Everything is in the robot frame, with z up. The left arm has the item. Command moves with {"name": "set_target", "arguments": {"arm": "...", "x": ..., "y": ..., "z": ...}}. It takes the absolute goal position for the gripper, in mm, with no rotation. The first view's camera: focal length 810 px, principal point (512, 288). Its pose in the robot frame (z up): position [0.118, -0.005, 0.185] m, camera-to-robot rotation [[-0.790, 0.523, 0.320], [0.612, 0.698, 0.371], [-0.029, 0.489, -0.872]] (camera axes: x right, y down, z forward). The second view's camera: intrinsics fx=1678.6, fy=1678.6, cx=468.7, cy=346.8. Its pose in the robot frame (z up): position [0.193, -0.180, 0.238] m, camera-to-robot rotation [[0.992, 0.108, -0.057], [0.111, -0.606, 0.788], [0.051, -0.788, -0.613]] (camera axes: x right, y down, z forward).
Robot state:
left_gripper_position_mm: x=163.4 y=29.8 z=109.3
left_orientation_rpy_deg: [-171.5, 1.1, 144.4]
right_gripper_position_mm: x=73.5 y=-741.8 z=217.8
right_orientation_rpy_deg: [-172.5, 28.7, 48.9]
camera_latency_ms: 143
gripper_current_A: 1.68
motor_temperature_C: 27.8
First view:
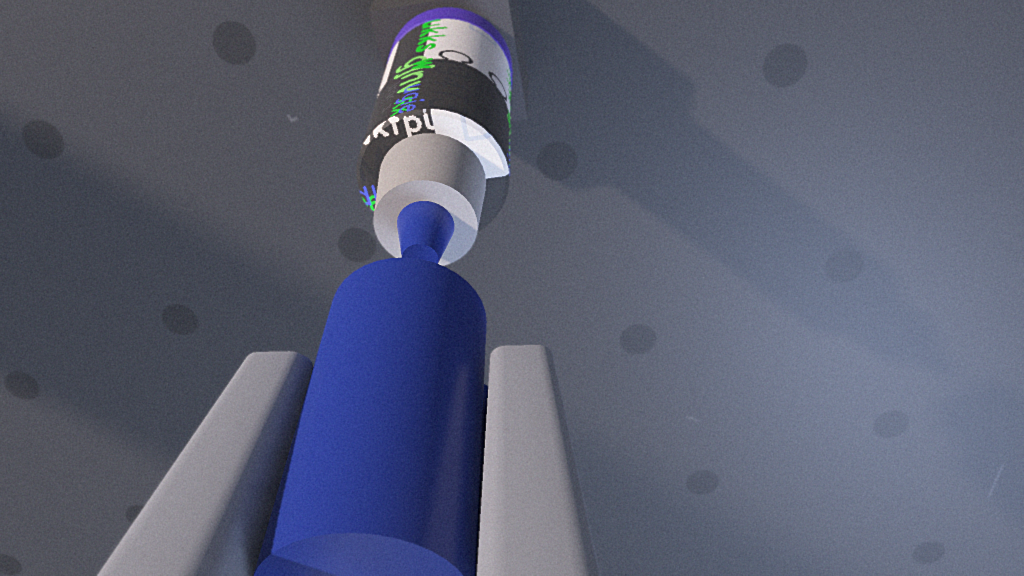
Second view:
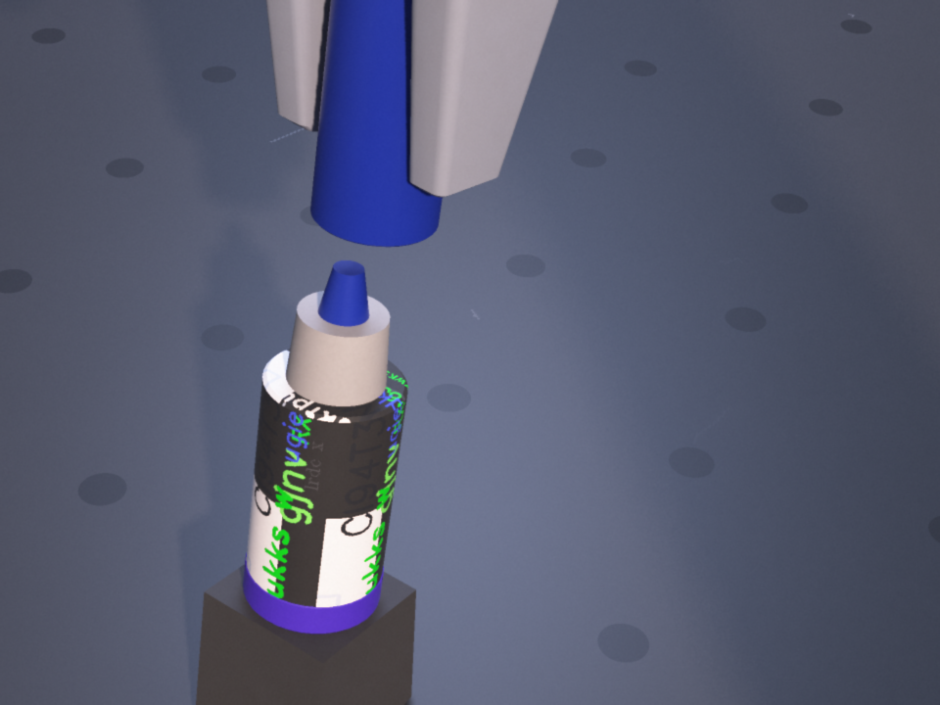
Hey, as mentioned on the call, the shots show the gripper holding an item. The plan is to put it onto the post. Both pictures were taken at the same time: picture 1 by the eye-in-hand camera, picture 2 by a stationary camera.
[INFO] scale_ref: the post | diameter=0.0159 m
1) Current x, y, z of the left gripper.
x=163.4 y=29.8 z=109.3
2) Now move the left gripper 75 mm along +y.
{"name": "set_target", "arguments": {"arm": "left", "x": 163.4, "y": 104.8, "z": 109.3}}
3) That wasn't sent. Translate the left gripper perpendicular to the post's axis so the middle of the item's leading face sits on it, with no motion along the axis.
{"name": "set_target", "arguments": {"arm": "left", "x": 160.7, "y": 27.6, "z": 109.8}}
